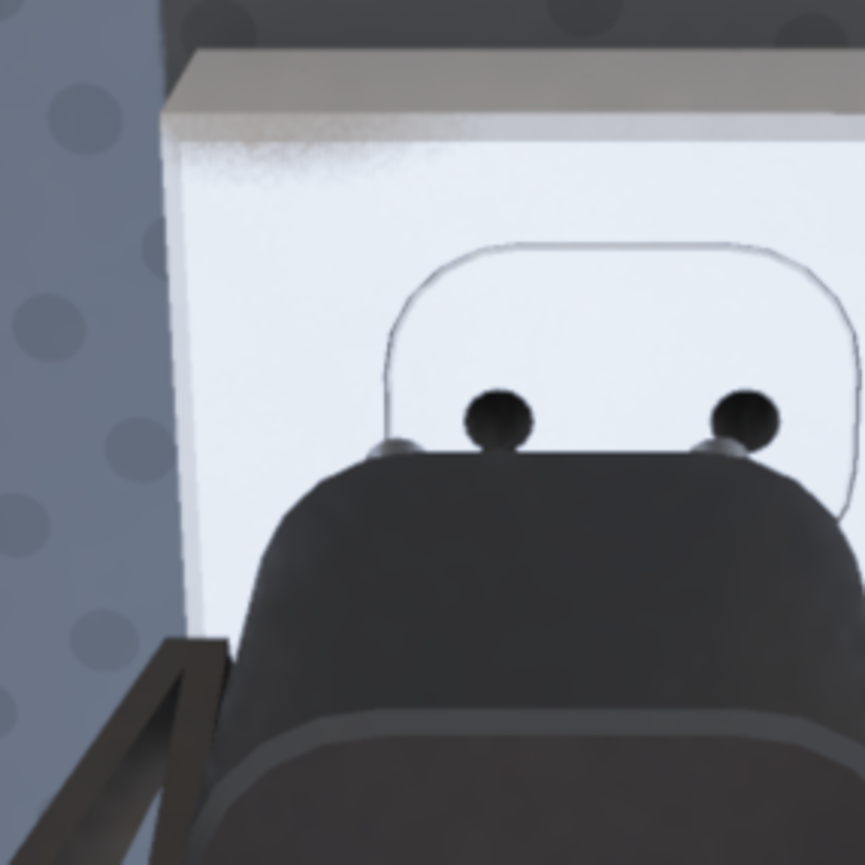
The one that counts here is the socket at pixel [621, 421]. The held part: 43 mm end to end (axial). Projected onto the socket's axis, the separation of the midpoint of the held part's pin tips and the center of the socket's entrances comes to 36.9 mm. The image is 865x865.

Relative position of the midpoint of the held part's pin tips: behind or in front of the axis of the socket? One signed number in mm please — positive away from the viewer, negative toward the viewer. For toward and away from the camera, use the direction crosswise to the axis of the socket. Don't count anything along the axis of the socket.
-13.8
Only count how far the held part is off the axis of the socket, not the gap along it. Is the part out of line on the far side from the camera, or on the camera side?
On the camera side, 13.8 mm.
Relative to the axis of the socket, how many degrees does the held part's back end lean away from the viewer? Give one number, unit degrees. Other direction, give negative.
0
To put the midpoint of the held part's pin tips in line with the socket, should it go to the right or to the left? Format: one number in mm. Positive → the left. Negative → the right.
-4.4
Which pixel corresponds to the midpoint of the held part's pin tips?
(557, 467)
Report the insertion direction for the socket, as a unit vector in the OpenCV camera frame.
[0.00, -0.30, 0.96]
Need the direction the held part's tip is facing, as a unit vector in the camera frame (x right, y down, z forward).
[0.00, -0.30, 0.96]
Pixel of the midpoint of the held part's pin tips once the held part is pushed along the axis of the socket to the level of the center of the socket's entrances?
(557, 254)
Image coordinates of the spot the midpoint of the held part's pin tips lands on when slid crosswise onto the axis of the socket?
(638, 669)
